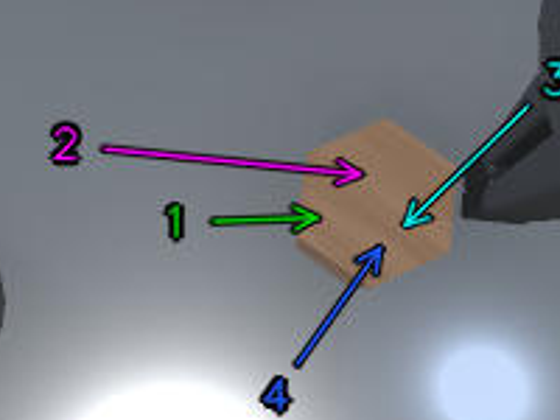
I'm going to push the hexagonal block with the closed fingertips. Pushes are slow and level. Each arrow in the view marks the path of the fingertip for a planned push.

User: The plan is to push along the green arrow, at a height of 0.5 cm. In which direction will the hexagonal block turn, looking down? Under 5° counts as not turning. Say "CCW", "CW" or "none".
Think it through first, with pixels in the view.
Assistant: The push goes from [213, 221] to [316, 217].
In the view, it goes mostly right.
The center of mass is at [368, 211]. Projected to the push's height, it's at [362, 216].
The push's line passes through the center of mass.
Pushing right, through the center of mass, slides it with almost no turn.
Answer: none
